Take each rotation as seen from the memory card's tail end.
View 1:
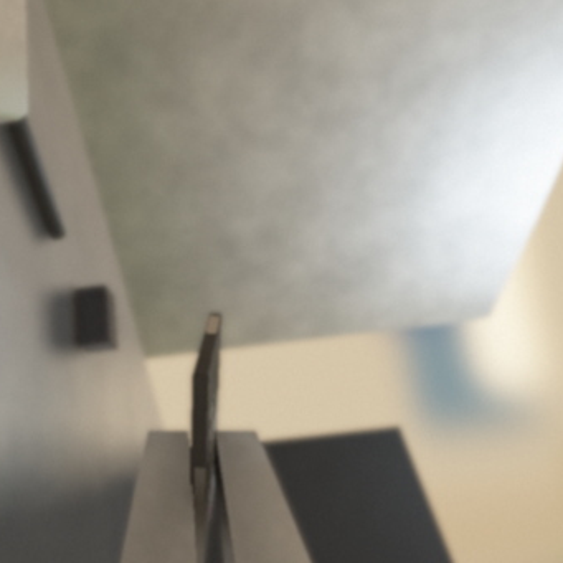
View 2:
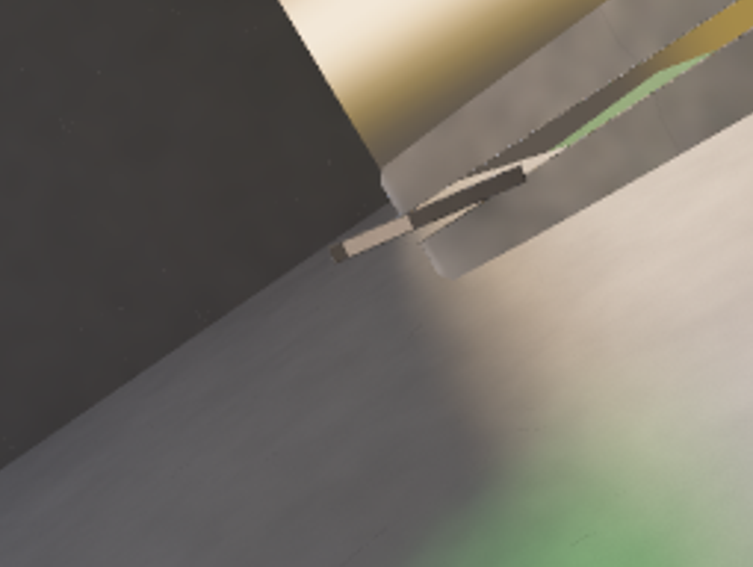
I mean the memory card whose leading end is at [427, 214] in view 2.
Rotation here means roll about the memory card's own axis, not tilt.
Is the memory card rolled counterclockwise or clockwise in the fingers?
Counterclockwise

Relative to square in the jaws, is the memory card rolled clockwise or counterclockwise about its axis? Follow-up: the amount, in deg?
Counterclockwise, 9°
